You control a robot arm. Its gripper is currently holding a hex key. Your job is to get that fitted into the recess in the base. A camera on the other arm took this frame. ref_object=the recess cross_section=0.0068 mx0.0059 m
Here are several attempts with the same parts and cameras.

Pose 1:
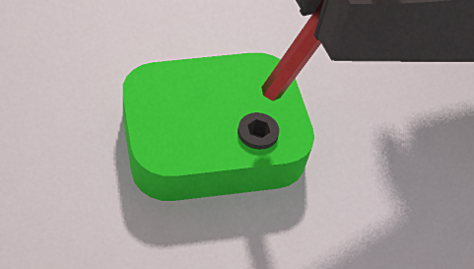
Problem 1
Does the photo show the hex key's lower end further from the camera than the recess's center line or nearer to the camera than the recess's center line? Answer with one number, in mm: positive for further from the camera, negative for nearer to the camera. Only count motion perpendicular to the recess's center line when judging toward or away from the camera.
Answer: +4.1
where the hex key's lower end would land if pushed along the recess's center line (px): (264, 118)
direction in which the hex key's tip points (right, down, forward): [-0.30, 0.57, 0.76]

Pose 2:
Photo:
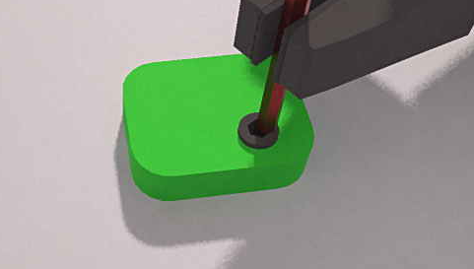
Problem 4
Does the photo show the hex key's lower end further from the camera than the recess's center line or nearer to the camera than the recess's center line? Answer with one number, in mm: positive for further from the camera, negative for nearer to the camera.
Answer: +1.0
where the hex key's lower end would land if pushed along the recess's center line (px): (266, 127)
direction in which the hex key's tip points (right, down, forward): [0.00, 0.59, 0.80]

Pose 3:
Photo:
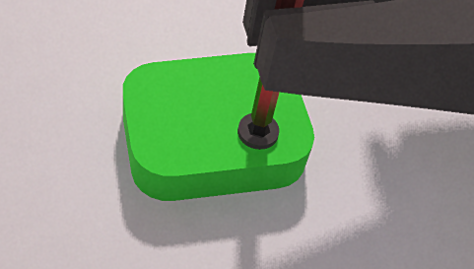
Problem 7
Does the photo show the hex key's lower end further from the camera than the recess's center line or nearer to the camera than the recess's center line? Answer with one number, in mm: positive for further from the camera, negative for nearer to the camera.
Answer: 0.0
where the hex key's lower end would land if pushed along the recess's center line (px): (258, 128)
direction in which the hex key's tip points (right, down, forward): [-0.01, 0.60, 0.80]

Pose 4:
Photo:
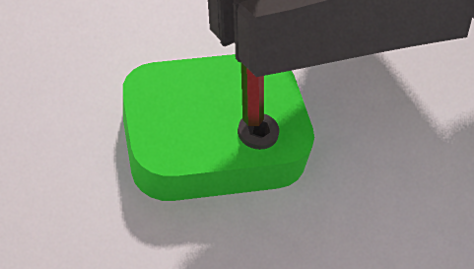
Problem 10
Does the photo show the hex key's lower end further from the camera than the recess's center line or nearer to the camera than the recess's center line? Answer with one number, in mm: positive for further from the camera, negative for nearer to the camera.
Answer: +0.6
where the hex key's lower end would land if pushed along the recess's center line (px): (252, 125)
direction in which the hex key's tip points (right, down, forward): [0.12, 0.70, 0.70]

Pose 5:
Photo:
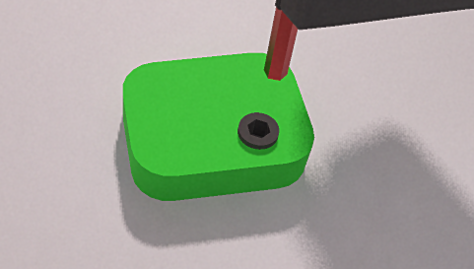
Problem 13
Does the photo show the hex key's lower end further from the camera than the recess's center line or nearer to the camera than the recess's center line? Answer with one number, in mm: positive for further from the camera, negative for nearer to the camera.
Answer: -1.0
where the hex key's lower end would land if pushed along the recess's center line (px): (260, 131)
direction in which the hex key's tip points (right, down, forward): [0.00, 0.62, 0.78]

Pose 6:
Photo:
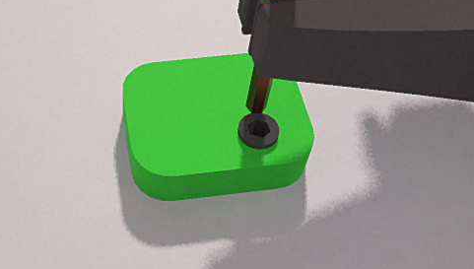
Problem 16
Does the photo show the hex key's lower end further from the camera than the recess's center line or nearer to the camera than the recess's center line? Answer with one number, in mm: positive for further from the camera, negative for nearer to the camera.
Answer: +6.0
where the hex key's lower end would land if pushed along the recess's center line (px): (254, 110)
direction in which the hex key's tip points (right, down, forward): [-0.01, 0.60, 0.80]

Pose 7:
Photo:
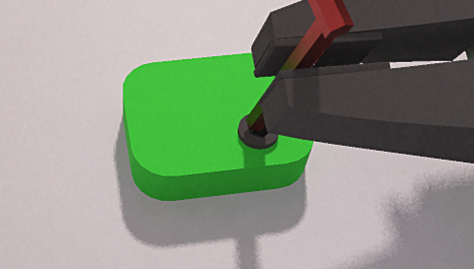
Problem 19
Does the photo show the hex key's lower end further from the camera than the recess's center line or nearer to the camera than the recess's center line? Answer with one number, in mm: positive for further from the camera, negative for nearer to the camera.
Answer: +0.6
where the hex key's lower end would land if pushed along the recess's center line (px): (254, 125)
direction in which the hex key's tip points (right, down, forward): [-0.09, 0.32, 0.94]

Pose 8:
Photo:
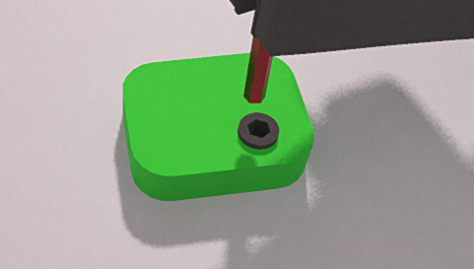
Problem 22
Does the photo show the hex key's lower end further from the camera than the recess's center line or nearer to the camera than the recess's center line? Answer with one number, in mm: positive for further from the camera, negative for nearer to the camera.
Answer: +2.3
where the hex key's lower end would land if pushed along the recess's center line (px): (249, 119)
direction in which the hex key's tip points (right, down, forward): [-0.01, 0.67, 0.74]
